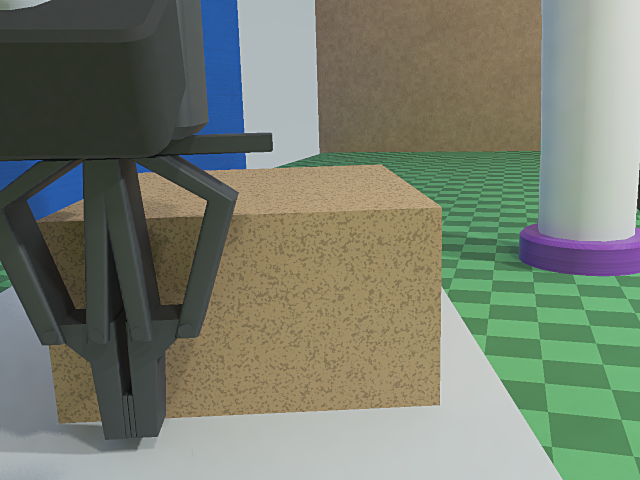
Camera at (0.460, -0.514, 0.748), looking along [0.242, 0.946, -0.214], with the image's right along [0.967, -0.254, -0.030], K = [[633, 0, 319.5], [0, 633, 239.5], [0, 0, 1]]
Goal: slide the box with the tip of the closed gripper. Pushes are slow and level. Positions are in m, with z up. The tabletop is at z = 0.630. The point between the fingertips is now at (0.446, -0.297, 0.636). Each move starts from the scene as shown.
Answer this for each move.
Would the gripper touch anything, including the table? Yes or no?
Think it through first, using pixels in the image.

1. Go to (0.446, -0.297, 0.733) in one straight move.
Path of the gripper's tip: (136, 426) to (109, 152)
Height above the table: 0.006 m to 0.103 m
Nothing is in the way.
Answer: No

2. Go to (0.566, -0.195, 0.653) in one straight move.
Path of the gripper's tip: (136, 426) to (364, 275)
Height above the table: 0.006 m to 0.023 m
After 0.006 m, a finger hits the box at (211, 302).
Answer: Yes
